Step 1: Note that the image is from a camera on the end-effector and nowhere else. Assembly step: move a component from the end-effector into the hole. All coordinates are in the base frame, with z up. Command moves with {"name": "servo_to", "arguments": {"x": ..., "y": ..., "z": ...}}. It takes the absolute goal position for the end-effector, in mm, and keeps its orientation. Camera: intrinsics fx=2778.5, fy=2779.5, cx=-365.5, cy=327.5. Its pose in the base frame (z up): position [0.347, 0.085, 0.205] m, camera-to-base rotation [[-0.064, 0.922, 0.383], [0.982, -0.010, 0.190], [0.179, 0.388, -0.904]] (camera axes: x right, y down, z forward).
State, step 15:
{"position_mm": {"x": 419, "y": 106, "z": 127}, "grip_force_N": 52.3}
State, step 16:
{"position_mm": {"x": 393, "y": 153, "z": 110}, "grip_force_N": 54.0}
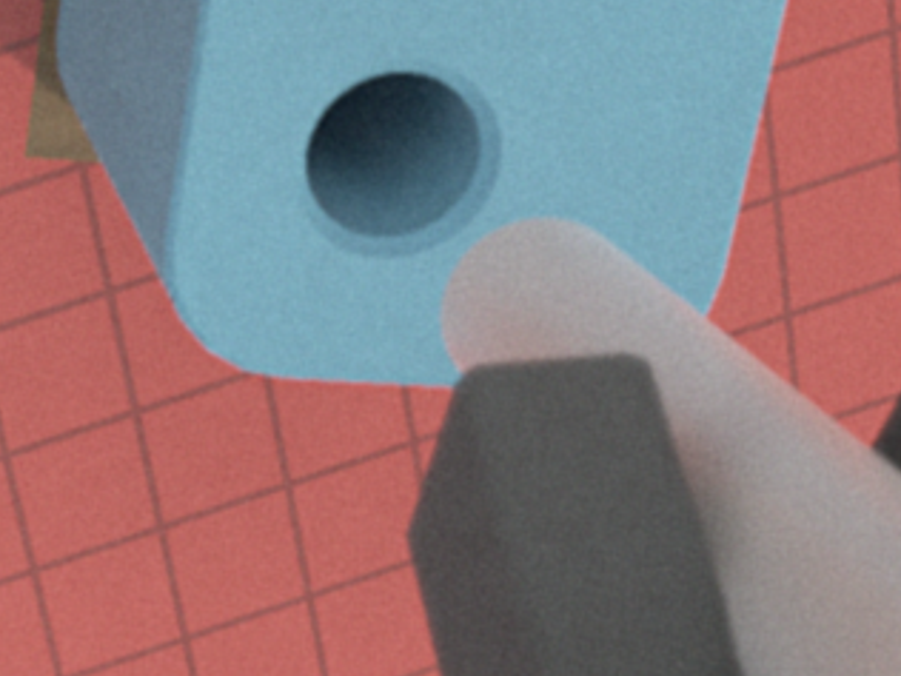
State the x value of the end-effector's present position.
393 mm
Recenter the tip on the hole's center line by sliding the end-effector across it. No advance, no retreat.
{"name": "servo_to", "arguments": {"x": 394, "y": 153, "z": 110}}
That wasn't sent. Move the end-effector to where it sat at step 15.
{"name": "servo_to", "arguments": {"x": 419, "y": 106, "z": 127}}
